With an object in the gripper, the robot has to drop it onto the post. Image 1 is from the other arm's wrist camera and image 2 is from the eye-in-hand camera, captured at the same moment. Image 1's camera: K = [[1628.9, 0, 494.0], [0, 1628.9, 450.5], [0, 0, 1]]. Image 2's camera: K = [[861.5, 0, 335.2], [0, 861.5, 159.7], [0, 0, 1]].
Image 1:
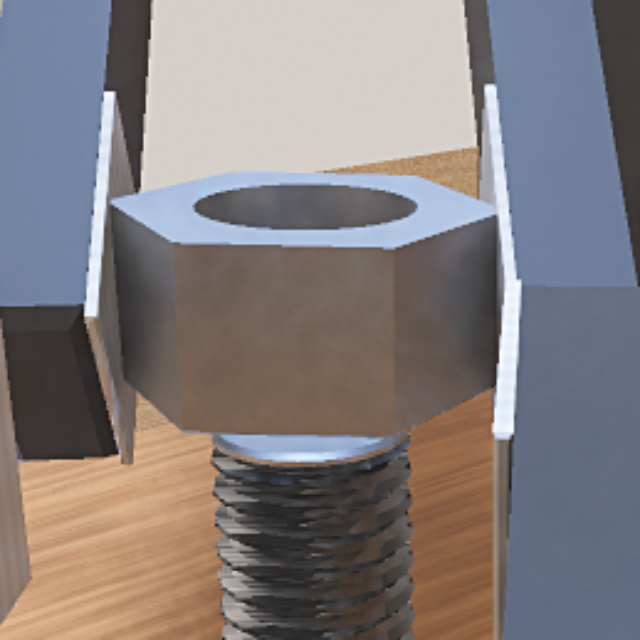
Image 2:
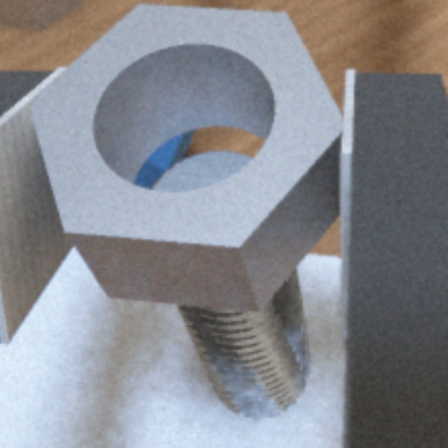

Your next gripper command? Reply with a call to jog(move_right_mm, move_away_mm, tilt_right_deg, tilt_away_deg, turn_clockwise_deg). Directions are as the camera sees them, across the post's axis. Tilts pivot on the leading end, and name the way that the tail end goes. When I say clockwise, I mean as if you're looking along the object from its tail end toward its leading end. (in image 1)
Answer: jog(-0.1, 0.2, -1, 0, 0)
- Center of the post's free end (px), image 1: (309, 421)
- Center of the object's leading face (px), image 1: (309, 380)
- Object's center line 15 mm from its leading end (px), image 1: (306, 227)
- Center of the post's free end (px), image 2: (215, 208)
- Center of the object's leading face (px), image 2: (209, 191)
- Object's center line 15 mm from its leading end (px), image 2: (187, 124)
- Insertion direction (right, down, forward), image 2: [0.02, 0.54, 0.84]
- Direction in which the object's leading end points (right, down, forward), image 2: [0.05, 0.54, 0.84]
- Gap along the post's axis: 4.2 mm
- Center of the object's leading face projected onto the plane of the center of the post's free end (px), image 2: (214, 207)
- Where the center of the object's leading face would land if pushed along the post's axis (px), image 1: (311, 421)
